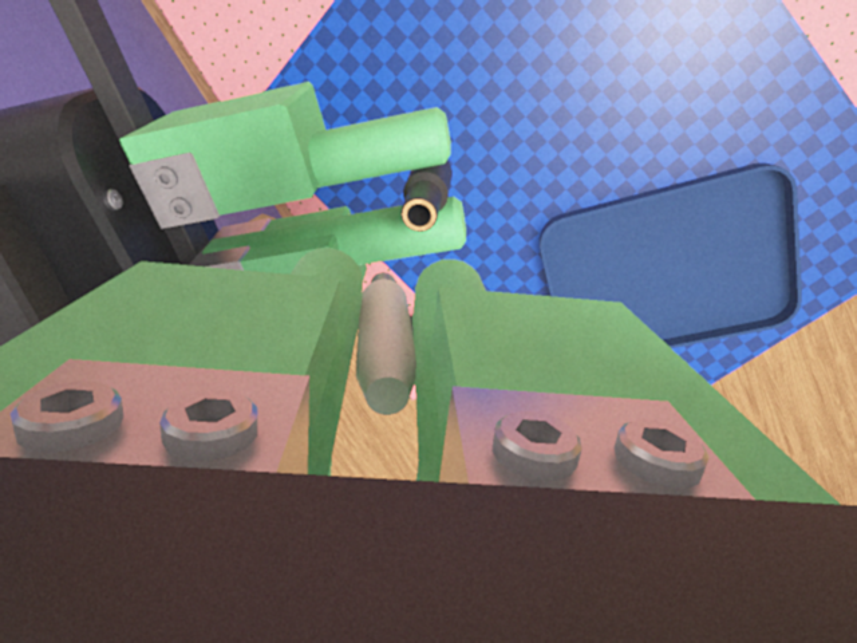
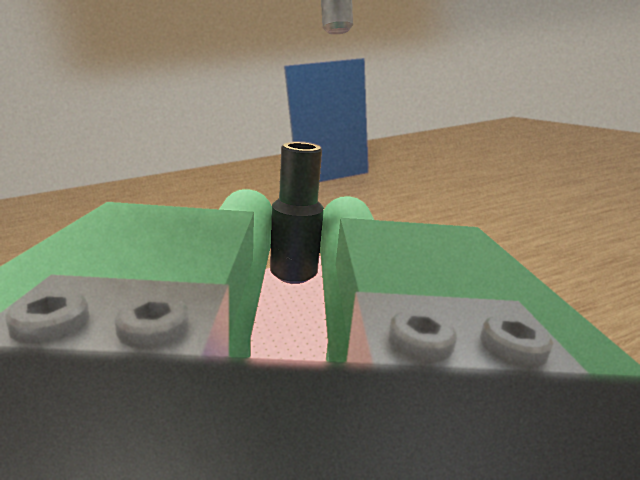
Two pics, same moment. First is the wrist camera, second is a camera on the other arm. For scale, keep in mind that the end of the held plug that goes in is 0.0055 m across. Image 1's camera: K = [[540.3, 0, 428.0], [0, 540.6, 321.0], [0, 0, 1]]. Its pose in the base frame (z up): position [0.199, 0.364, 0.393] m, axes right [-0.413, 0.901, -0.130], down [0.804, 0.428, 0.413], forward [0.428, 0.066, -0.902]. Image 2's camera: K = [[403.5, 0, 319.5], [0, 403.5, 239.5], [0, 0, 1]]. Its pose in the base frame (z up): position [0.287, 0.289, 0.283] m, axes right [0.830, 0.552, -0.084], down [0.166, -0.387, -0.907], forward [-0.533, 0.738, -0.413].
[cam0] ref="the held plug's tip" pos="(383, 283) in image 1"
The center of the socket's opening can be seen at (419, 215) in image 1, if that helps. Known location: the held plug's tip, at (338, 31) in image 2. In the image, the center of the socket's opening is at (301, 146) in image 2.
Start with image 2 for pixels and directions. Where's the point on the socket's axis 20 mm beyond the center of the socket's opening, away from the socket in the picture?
(308, 43)
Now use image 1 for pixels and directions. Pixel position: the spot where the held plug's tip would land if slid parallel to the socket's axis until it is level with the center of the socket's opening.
(399, 238)
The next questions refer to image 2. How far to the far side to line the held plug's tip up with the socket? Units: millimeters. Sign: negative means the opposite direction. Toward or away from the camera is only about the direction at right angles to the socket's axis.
+6
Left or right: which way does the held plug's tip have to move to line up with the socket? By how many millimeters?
5 mm left
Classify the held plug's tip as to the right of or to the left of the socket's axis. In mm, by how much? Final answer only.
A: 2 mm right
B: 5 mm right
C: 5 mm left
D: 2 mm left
B
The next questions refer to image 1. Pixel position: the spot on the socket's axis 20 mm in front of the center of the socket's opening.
(407, 253)
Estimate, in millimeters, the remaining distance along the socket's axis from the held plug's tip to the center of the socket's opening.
22 mm
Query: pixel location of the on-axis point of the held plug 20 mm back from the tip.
(384, 319)
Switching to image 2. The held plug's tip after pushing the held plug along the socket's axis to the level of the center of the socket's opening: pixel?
(326, 154)
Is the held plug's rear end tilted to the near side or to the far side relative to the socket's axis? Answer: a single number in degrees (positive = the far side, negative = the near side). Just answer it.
+13
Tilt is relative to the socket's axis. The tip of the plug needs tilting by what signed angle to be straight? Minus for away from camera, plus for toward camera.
-13°
